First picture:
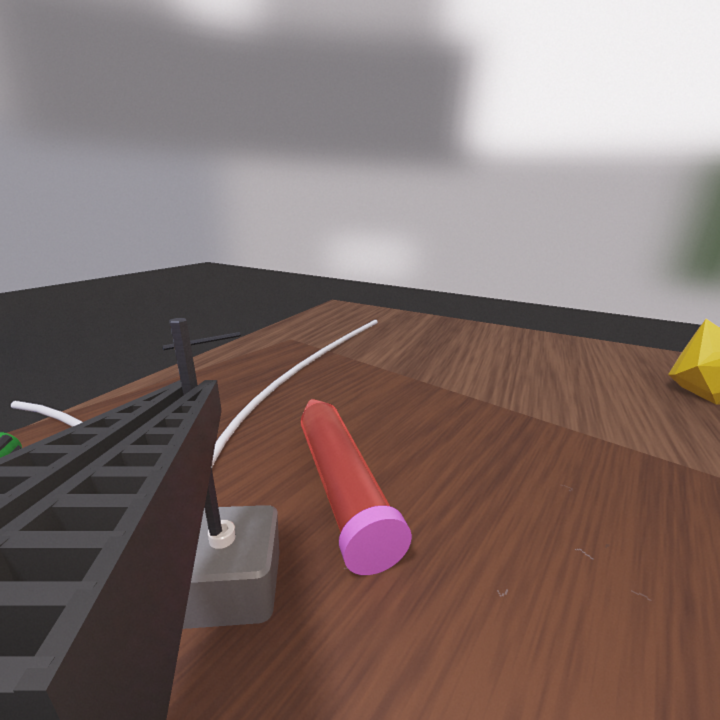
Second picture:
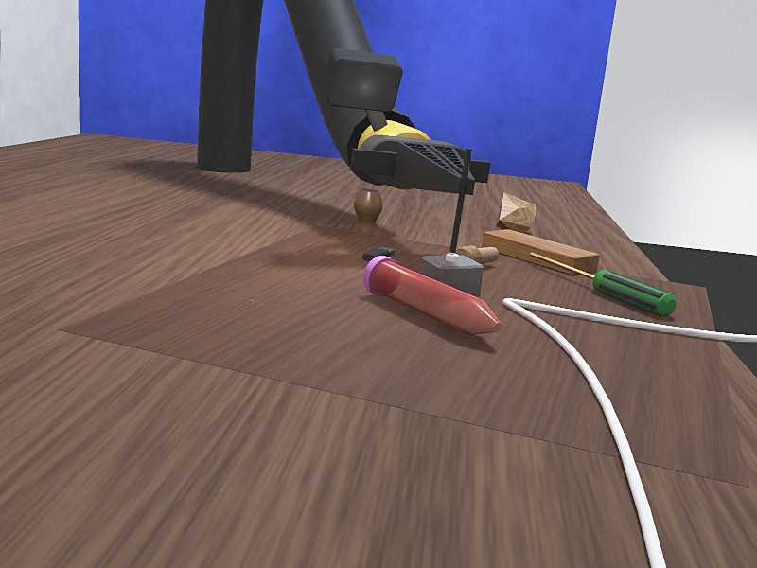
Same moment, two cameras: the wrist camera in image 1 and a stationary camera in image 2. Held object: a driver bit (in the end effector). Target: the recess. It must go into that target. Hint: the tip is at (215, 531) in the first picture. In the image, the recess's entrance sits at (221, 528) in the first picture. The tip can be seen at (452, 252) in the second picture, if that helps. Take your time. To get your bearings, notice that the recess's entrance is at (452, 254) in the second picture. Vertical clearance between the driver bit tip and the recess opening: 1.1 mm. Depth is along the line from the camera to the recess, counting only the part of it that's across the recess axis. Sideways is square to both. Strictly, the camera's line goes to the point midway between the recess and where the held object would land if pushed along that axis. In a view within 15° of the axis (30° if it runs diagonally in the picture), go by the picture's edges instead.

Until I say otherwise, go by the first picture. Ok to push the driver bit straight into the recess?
Not yet. Twist the driver bit 6 degrees counterclockwise, as seen from its top. Move the driver bit 1.8 mm right and 1.9 mm farther from the camera. Then push it straight in.
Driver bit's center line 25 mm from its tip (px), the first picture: (204, 470)
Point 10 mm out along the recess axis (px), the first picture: (218, 505)
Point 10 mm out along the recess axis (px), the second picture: (454, 240)
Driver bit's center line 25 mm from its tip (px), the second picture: (458, 217)
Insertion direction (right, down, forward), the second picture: [-0.09, 0.96, 0.27]
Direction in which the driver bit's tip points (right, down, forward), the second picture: [-0.13, 0.95, 0.27]
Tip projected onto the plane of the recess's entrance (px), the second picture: (452, 253)
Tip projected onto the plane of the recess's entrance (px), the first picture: (216, 534)
